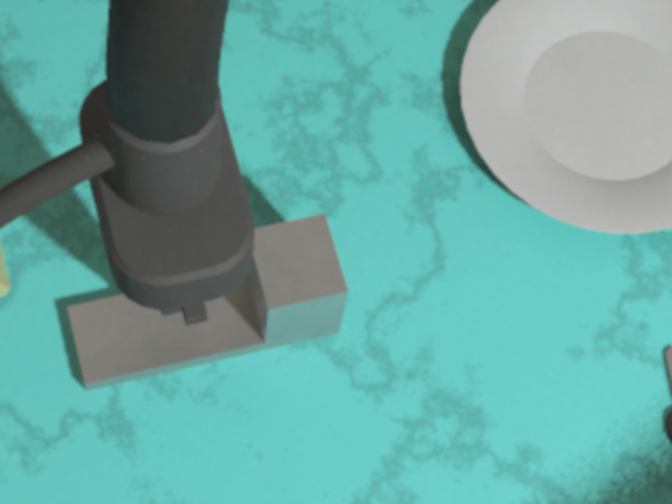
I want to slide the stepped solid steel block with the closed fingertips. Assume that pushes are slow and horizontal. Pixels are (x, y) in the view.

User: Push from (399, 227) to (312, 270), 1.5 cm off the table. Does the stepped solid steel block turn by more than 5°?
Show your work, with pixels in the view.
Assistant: In the view, it goes mostly left.
The center of mass is at (254, 297). Projected to the push's height, it's at (253, 301).
The push's line passes through the center of mass.
Pushing left, through the center of mass, slides it with almost no turn.
Answer: No
